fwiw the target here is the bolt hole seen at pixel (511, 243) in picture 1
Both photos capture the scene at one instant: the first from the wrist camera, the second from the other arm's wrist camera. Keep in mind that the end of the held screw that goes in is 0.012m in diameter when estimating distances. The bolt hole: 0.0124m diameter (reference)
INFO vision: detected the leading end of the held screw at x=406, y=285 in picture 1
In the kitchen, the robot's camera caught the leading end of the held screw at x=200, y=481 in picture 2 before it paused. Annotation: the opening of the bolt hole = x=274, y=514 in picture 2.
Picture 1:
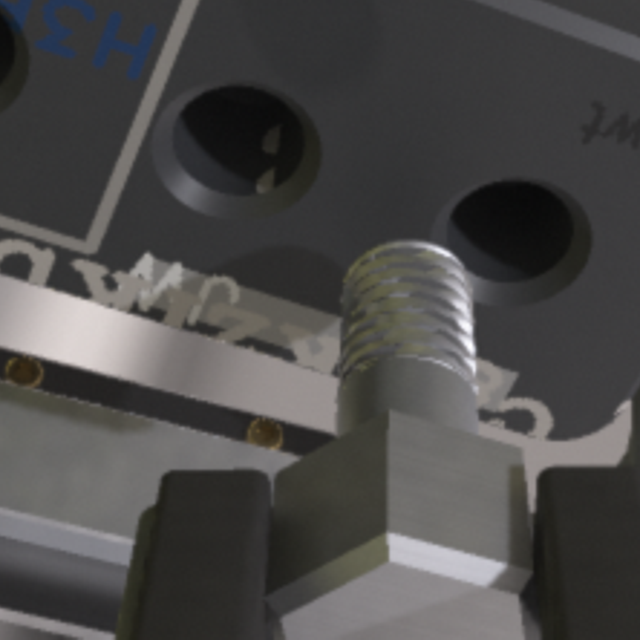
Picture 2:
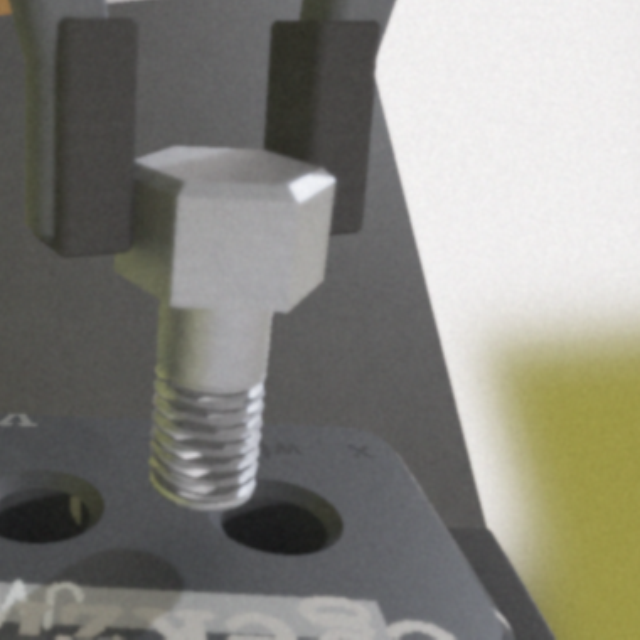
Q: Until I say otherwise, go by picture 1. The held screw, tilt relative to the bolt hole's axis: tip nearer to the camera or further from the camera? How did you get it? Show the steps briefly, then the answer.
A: Tip at x=406, y=285
30 mm back along its center line: x=407, y=570
If it were straight, that would be at x=407, y=557
The difference has a component of 13.4 px further from the camera
At about 9.64 px/mm, that's 13.4 / 9.64 = 1.4 mm
Its rear end leans asin(1.4 / 30) = 3° that way, so its tip points nearer to the camera
Answer: nearer

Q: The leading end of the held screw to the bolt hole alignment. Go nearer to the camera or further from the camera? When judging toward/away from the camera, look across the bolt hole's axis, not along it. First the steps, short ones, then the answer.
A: Picture 1: tip at x=406, y=285, bolt hole at x=511, y=243
Picture 2: tip at x=200, y=481, bolt hole at x=274, y=514
Let g be the gap along the axis, d the offset away from picture 1's camera, and s the offset to the right in picture 1
s ≈ -9.9 mm
In picture 1 it looks 2.8 mm out along the axis: 0.62 g + 0.78 d + 0.04 s = 2.8
In picture 2 it looks 2.2 mm out along the axis: 0.85 g - 0.41 d + 0.33 s = 2.2
Solving: g = 6.1 mm, d = -0.7 mm
Answer: further

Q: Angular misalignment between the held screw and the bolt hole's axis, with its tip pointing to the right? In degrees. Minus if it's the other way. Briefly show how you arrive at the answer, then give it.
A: Tip at x=406, y=285
30 mm back along its center line: x=407, y=570
If it were straight, that would be at x=407, y=557
The difference has a component of 1.0 px to the left
At about 13.65 px/mm, that's 1.0 / 13.65 = 0.1 mm
Its rear end leans asin(0.1 / 30) = 0° that way
Answer: 0

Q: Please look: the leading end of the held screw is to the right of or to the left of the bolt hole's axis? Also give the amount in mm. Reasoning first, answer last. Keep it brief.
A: Tip at x=406, y=285, bolt hole at x=511, y=243
Gap along the axis ≈ 6.1 mm
Pushed straight in, it lands at x=406, y=243
Its miss has a component of 104.1 px to the left
Scale that way ≈ 10.47 px/mm
Offset = 104.1 / 10.47 = 9.9 mm
Answer: 9.9 mm left
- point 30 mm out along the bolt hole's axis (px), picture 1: x=536, y=490
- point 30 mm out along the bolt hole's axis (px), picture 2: x=293, y=270
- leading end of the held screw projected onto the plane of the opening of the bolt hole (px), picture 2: x=198, y=529

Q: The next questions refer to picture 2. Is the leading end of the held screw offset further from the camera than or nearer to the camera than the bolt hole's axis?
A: nearer

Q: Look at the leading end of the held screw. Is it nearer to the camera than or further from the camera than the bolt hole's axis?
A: nearer
